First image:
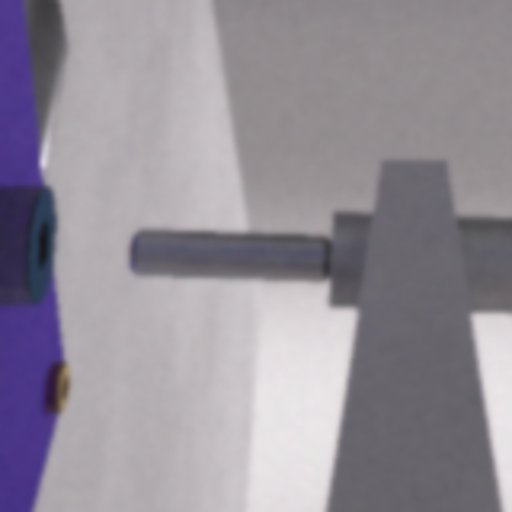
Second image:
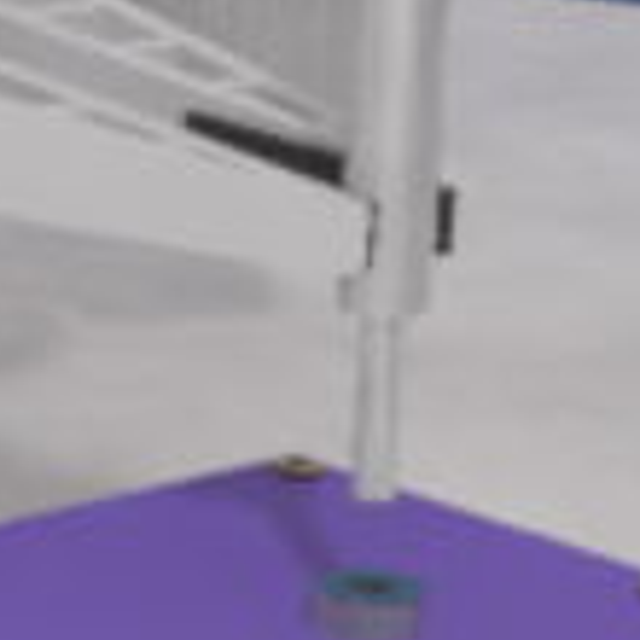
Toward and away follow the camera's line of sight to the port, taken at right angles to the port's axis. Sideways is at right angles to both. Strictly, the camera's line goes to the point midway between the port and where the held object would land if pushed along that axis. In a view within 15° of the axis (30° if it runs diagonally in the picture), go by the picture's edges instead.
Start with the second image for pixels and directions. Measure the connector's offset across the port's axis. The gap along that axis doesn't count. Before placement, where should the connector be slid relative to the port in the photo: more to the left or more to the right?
It should be slid more to the right.
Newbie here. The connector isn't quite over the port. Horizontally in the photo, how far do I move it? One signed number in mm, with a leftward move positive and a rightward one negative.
-0.6 mm
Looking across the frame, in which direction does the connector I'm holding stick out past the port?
To the left.
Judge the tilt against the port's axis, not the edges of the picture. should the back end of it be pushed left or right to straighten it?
right
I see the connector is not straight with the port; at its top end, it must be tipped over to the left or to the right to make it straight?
It must be tipped to the right.
